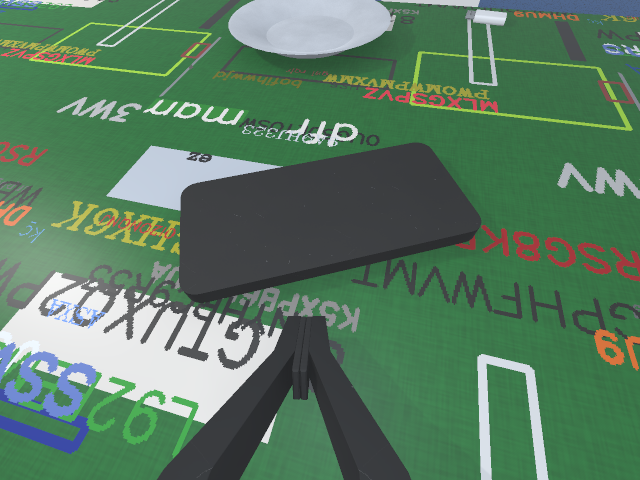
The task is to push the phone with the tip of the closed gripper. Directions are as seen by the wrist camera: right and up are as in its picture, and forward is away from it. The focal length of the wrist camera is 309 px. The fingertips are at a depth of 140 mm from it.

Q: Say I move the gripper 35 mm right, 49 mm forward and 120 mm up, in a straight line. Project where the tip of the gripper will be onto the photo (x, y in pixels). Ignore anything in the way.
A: [367, 109]

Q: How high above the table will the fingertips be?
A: 34 mm

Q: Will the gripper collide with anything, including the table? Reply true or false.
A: true

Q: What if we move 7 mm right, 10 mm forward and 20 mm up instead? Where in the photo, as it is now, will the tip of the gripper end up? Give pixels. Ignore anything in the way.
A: [322, 280]
